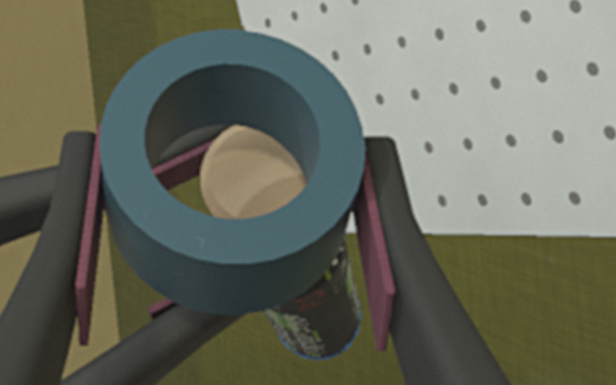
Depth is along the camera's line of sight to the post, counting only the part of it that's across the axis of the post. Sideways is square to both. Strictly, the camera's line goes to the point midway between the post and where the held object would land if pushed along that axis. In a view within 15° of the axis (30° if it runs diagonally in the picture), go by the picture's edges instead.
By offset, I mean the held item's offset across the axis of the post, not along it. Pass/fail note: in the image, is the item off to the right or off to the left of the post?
Off to the left

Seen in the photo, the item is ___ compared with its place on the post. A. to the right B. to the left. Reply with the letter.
B

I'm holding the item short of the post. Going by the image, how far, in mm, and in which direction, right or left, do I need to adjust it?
6.1 mm, right

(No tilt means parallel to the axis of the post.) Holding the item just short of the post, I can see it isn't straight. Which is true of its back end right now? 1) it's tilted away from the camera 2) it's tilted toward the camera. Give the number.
1

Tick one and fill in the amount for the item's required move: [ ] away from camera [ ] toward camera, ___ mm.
Away from camera, 6.7 mm

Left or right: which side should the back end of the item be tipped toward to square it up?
Left

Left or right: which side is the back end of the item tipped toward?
Right

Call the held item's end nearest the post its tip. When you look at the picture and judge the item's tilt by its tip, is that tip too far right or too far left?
The tip is too far left.
